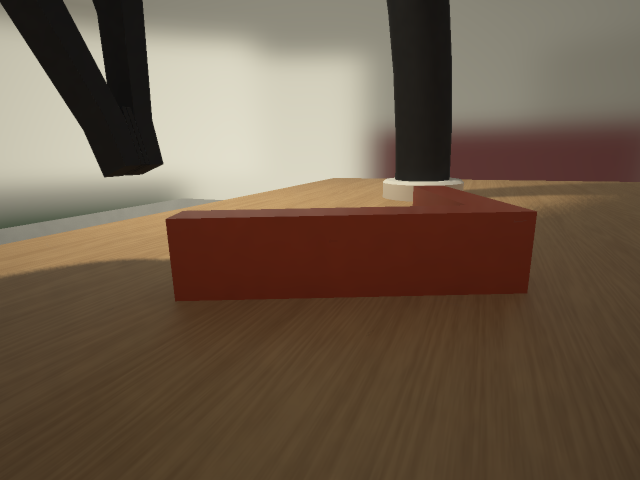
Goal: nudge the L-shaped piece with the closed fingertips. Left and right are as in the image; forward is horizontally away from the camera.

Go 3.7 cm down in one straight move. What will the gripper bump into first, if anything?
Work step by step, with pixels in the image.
Path of the gripper's tip: (134, 170) to (144, 246)
Height above the table: 4.7 cm to 1.0 cm
Nothing is in the way.
Answer: Nothing
